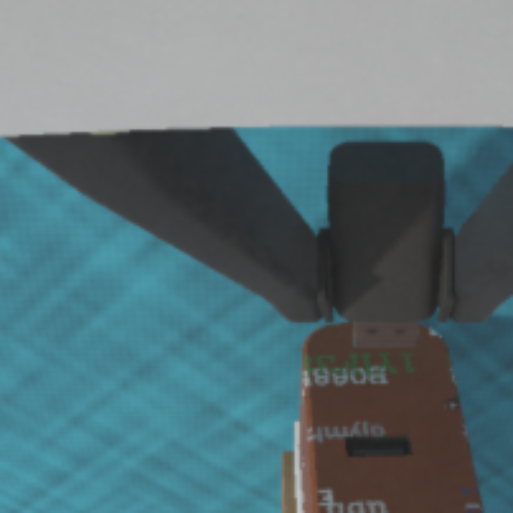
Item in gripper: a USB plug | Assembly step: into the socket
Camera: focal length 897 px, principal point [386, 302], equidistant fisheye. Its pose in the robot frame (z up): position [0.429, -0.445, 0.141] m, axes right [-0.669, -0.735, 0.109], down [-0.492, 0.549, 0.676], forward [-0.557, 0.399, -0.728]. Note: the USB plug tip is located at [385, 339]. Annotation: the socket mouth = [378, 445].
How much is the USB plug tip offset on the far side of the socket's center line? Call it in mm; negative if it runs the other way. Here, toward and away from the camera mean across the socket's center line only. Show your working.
Tip at [385, 339], socket at [378, 445]
Gap along the axis ≈ 10.1 mm
Pushed straight in, it lands at [381, 374]
Its miss has a component of 70.7 px to the far side
Scale that way ≈ 3.86 px/mm
Offset = 70.7 / 3.86 = 18.3 mm
So: 18.3
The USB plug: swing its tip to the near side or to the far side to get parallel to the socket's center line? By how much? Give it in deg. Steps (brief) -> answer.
If it were straight, the USB plug would be seen about 46° from end-on
It's seen about 36° from end-on
Its tail end leans 46 - 36 = 10° to the near side, so its tip points to the far side
So: 10° to the near side
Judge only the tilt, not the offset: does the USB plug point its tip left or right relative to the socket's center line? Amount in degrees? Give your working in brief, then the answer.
Tip at [385, 339]
30 mm back along its center line: [386, 235]
If it were straight, that would be at [401, 215]
The difference has a component of 12.8 px left
At about 5.88 px/mm, that's 12.8 / 5.88 = 2.2 mm
Its tail end leans asin(2.2 / 30) = 4° that way, so its tip points right
So: 4° right
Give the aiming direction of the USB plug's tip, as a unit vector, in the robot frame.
[-0.74, 0.65, -0.16]
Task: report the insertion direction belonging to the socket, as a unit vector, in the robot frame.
[-0.67, 0.74, 0.00]
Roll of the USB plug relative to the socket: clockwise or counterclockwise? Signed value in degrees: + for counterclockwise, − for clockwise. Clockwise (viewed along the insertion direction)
-6
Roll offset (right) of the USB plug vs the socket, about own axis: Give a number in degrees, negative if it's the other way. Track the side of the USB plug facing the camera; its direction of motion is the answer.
-6
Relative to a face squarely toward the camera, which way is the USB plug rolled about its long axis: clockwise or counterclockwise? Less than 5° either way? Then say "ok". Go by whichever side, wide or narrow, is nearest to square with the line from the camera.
ok
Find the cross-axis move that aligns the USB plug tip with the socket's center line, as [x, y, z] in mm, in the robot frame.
[1.8, 1.7, 18.2]
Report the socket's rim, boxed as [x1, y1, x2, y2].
[344, 434, 412, 457]
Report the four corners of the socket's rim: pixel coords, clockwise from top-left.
[344, 436], [409, 434], [412, 455], [346, 457]
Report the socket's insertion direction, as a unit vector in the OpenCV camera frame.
[-0.09, 0.74, 0.67]
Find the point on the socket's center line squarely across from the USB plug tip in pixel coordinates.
[383, 410]
